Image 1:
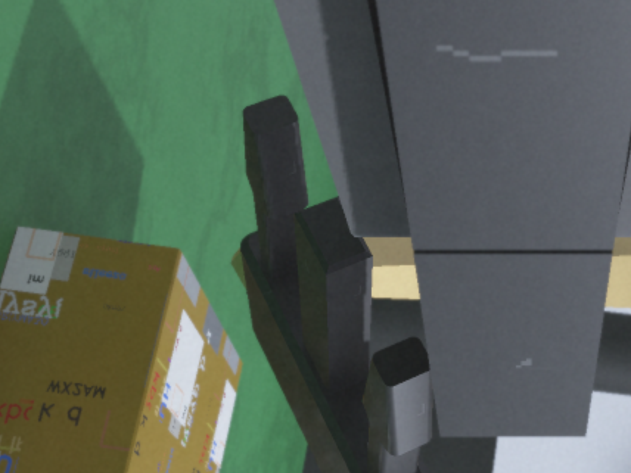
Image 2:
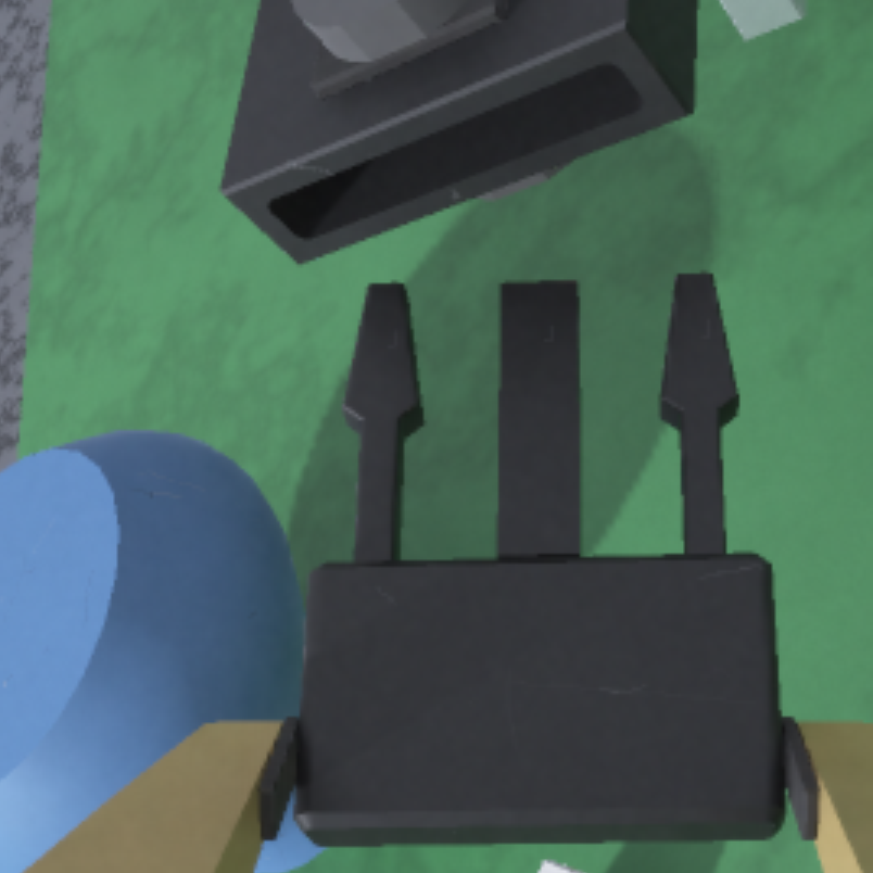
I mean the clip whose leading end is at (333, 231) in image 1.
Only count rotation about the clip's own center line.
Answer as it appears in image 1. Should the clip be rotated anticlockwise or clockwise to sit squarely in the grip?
anticlockwise
